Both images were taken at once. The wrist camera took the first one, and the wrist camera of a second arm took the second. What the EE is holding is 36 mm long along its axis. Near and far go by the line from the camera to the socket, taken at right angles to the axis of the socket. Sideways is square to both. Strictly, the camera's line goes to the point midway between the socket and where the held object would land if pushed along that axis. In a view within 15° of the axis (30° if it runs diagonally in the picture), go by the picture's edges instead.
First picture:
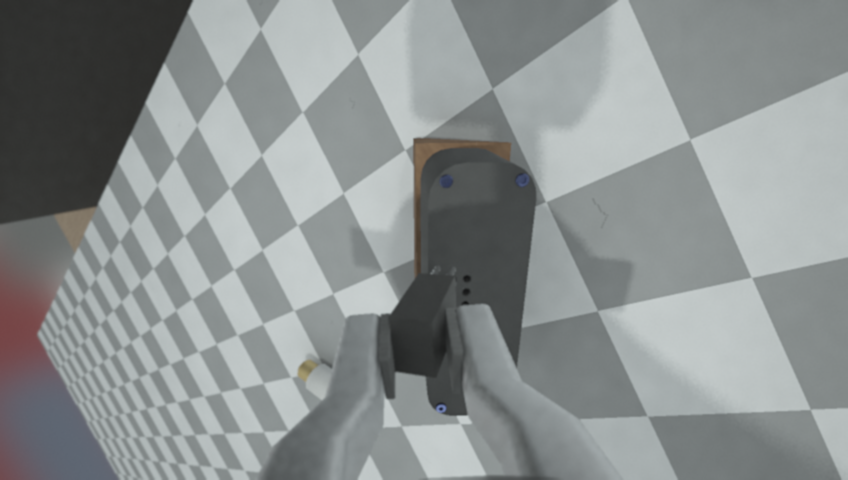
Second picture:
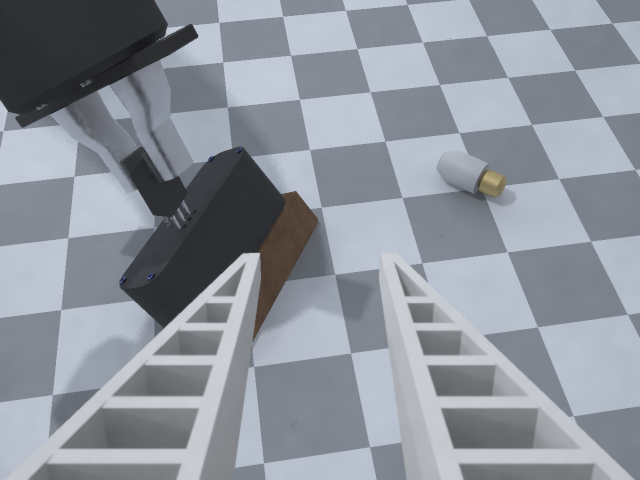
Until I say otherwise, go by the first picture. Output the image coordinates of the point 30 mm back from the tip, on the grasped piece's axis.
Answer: (419, 333)
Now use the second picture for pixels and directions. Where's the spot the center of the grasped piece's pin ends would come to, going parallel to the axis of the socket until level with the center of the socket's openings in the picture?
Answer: (186, 227)
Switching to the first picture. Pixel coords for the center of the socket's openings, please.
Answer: (459, 292)
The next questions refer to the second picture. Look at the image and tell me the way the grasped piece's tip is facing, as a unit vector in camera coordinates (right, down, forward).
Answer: [0.25, 0.68, 0.69]
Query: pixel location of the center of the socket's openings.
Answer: (186, 219)
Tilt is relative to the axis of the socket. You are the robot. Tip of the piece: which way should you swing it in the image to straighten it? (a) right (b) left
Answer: a
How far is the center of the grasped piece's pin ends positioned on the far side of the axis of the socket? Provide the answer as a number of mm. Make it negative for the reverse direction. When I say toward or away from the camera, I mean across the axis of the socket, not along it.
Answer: -8
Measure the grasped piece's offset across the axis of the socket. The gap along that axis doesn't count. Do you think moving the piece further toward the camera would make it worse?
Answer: Yes
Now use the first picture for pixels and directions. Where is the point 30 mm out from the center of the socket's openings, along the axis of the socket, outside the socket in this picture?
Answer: (476, 343)
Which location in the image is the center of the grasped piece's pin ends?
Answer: (446, 282)
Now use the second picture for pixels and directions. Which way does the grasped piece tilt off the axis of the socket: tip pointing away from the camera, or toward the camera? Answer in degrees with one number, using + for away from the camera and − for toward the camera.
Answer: 17
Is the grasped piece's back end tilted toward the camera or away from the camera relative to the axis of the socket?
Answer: Toward
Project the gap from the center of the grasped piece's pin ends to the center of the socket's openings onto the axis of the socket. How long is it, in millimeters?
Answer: 5 mm
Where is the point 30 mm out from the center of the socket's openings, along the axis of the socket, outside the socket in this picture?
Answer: (146, 176)
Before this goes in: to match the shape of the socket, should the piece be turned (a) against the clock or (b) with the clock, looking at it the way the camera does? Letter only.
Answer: b
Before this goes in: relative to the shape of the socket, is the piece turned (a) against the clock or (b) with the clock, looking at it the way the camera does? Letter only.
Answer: a
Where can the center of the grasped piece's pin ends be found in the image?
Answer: (179, 220)
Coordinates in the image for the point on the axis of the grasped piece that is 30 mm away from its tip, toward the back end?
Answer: (154, 174)
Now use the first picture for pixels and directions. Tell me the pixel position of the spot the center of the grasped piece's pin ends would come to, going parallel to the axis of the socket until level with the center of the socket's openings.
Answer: (444, 275)
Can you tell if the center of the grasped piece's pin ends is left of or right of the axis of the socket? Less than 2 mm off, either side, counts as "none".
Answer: Left
